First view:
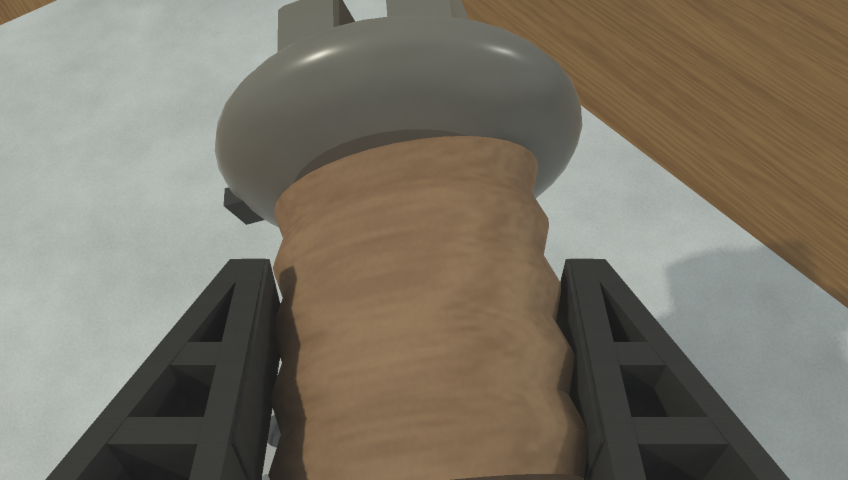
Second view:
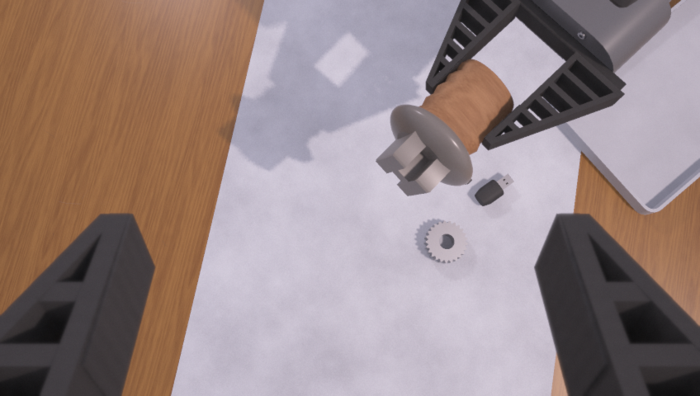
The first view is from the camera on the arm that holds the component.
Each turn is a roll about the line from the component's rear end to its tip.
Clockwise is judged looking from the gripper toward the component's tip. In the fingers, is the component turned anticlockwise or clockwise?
anticlockwise
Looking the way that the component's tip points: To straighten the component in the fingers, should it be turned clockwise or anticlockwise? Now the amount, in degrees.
clockwise, 19.3°
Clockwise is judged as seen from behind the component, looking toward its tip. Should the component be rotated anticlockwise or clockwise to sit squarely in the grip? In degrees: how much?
clockwise, 19.3°
